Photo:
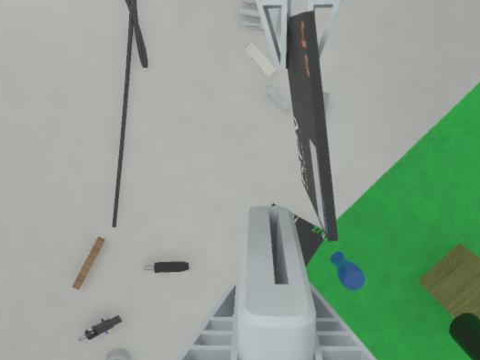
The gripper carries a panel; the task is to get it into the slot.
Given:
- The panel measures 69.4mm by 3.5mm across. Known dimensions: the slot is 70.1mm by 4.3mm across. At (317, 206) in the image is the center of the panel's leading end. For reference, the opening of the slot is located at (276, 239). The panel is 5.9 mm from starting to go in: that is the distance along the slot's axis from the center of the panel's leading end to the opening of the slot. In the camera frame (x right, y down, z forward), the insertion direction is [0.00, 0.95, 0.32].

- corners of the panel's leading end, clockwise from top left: (301, 181), (308, 180), (338, 240), (328, 242)
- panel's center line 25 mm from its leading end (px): (310, 149)
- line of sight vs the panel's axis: 68°
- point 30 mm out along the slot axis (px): (278, 162)
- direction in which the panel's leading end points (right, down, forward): [0.16, 0.92, 0.35]
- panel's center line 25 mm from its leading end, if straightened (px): (320, 148)
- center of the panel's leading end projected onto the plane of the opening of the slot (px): (316, 219)
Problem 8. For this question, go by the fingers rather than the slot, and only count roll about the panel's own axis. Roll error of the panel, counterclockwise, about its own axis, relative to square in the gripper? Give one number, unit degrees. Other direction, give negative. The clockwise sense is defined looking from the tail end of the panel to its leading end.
12
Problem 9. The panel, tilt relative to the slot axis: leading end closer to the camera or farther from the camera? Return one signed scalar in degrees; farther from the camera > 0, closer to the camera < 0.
3
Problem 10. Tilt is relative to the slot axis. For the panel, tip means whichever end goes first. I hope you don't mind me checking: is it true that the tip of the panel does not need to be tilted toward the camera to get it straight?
No
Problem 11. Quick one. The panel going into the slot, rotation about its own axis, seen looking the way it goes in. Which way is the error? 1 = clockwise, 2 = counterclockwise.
2
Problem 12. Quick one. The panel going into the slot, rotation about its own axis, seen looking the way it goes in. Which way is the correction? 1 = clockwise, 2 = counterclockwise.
1
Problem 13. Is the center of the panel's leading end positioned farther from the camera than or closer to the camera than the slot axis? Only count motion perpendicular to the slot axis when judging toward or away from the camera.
farther
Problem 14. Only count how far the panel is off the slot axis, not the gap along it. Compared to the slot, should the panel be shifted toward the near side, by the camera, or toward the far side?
Toward the near side, 23.7 mm.
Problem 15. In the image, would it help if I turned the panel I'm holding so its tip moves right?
No
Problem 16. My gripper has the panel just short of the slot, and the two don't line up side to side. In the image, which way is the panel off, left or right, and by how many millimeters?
Right, 15.7 mm
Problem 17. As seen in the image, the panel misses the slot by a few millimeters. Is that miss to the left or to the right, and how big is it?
To the right, 15.7 mm
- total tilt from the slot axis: 10°
